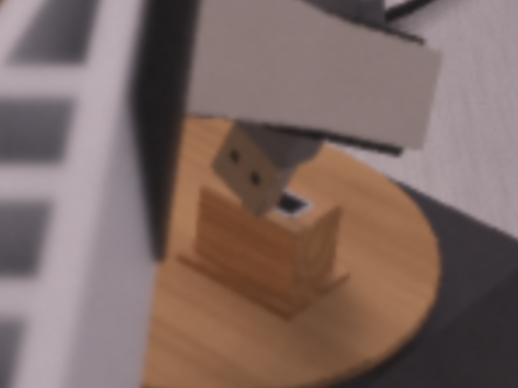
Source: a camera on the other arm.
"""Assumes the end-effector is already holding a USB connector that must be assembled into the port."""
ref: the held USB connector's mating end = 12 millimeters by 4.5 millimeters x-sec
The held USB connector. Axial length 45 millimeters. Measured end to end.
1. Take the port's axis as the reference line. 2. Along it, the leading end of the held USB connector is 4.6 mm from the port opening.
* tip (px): [241, 189]
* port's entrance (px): [271, 195]
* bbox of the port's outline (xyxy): [233, 175, 309, 215]
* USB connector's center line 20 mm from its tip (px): [290, 98]
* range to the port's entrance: 30.3 cm
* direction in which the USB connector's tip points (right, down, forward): [-0.43, 0.80, 0.43]
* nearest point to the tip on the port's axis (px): [273, 170]
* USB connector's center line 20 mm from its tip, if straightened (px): [252, 79]
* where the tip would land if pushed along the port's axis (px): [238, 214]
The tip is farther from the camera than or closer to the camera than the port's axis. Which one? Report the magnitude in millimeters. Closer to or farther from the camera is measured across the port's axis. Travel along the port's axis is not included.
6.6 mm closer
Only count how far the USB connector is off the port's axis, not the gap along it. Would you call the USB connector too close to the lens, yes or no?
Yes
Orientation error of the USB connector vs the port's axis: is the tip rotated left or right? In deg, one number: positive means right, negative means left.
-17.7
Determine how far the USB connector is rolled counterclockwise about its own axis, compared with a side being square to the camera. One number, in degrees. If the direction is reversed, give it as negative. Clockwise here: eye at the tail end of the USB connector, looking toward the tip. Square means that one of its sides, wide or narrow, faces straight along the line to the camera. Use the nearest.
-29.7
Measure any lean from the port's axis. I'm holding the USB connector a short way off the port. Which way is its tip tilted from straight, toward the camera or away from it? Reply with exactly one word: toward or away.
away
